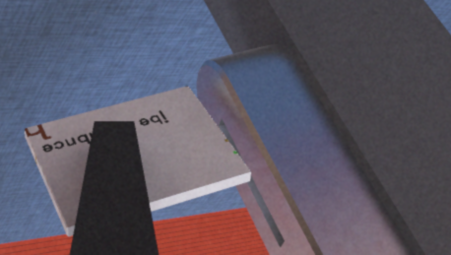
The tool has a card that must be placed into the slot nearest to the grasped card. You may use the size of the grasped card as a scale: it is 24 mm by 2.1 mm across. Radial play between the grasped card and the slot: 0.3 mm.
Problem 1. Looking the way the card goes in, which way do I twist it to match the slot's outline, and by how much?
Clockwise, 17°

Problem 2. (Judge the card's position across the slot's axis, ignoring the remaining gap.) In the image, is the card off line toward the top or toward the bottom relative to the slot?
Toward the top

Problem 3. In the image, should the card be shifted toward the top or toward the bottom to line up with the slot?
Toward the bottom

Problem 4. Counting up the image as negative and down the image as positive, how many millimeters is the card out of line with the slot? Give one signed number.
-9.7 mm

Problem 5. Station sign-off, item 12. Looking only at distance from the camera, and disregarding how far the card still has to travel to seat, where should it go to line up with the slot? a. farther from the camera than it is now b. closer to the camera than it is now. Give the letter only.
b

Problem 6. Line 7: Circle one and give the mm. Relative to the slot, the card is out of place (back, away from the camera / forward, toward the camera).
Back, away from the camera, 1.1 mm

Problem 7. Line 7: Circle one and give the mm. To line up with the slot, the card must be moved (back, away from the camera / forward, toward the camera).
Forward, toward the camera, 1.1 mm
